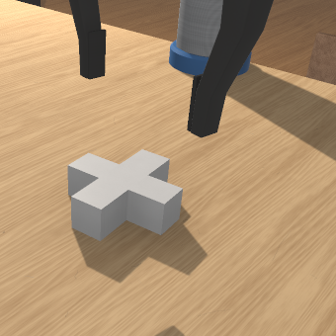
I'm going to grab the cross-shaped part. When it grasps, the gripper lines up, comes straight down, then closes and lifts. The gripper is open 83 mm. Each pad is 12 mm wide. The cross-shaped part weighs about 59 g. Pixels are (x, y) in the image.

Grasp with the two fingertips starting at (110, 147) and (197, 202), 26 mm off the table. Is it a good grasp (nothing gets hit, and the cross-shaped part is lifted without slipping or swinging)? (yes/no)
no
